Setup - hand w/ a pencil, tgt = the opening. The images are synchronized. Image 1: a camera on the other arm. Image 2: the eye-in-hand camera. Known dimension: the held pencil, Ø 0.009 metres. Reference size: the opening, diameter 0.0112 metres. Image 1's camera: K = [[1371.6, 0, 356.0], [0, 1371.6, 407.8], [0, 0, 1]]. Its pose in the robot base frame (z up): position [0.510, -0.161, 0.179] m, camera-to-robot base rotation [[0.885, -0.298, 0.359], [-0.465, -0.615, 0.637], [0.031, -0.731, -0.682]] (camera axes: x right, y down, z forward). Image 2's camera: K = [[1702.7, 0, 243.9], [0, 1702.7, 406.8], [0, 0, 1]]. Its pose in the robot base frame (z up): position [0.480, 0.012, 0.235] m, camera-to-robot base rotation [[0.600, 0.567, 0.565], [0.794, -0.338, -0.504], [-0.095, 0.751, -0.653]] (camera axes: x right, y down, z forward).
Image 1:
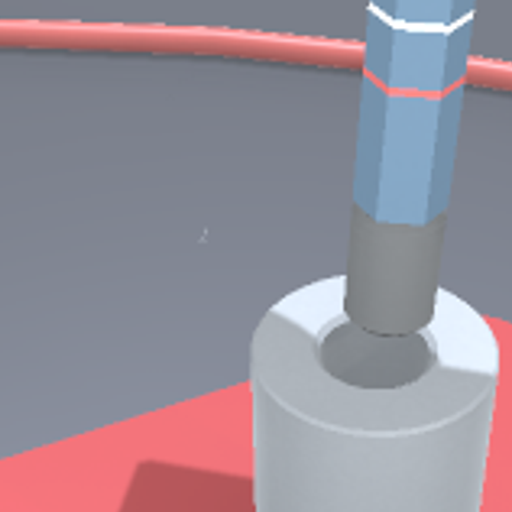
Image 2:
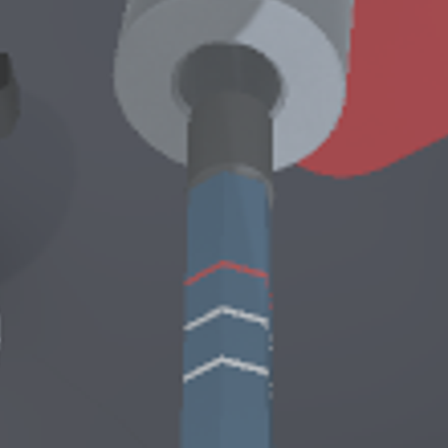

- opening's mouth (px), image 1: (375, 347)
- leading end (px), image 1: (387, 316)
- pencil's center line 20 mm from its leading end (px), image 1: (407, 134)
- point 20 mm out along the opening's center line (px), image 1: (384, 180)
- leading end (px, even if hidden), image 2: (230, 118)
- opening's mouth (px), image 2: (228, 88)
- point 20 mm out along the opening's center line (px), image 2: (208, 214)
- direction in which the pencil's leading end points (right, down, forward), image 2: [0.00, -0.77, 0.63]
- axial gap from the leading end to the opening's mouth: 3.6 mm
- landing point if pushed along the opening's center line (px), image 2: (234, 96)
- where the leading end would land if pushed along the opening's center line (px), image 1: (386, 344)

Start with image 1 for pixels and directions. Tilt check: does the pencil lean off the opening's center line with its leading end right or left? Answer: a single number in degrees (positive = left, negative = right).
2

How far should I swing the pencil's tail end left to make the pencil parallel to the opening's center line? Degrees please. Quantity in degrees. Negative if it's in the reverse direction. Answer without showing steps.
2

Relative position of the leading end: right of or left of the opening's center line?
right

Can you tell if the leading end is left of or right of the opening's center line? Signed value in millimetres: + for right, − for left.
1.1

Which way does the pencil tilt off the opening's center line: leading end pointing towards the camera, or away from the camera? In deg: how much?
5° towards

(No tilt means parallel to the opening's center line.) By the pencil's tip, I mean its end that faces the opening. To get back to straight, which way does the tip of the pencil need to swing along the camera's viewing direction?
Away from the camera
